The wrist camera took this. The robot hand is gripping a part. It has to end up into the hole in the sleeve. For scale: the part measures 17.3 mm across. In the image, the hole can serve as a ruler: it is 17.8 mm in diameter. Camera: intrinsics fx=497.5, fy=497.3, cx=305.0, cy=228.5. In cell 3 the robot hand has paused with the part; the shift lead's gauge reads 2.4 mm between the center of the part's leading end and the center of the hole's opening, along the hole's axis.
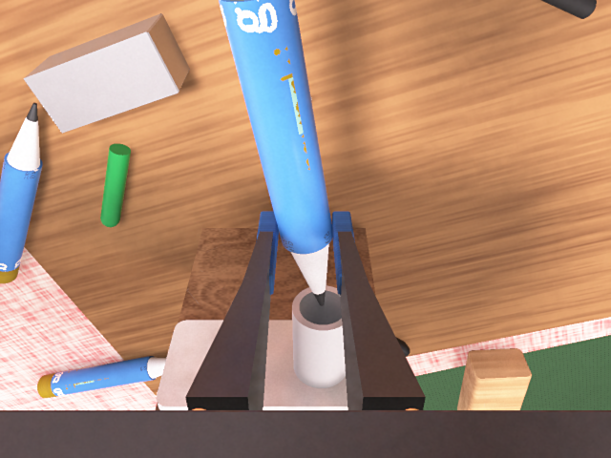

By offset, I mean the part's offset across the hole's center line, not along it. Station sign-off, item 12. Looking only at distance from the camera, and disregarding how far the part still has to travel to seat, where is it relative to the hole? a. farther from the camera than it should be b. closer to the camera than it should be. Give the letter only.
b
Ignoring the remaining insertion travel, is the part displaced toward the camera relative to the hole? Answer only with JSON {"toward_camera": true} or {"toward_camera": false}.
{"toward_camera": true}
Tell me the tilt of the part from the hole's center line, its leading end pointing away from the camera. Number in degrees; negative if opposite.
3.7
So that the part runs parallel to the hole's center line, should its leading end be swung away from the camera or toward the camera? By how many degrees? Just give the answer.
toward, 3.7 deg
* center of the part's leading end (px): [321, 304]
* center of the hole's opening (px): [322, 306]
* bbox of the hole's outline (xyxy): [299, 290, 345, 324]
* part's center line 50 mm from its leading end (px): [299, 200]
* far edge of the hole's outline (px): [323, 290]
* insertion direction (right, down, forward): [0.00, 0.79, 0.62]
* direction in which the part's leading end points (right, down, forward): [0.16, 0.74, 0.65]
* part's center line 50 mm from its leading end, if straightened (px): [325, 193]
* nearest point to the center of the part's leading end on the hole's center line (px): [322, 302]
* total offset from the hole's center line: 0.9 mm
